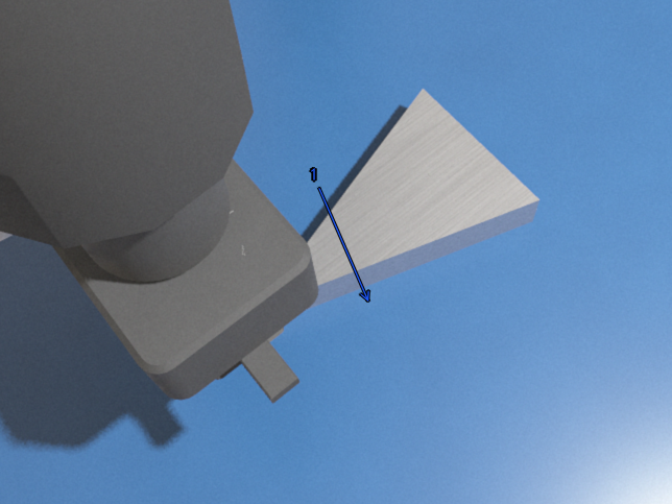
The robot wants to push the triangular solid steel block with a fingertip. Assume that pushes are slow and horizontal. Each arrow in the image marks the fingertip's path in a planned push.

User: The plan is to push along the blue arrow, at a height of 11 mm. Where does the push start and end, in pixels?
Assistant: From [319, 188] to [367, 300]

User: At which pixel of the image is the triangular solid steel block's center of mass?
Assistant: [409, 205]

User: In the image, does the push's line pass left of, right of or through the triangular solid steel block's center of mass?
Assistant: Left of it

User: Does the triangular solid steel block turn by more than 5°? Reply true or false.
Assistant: true
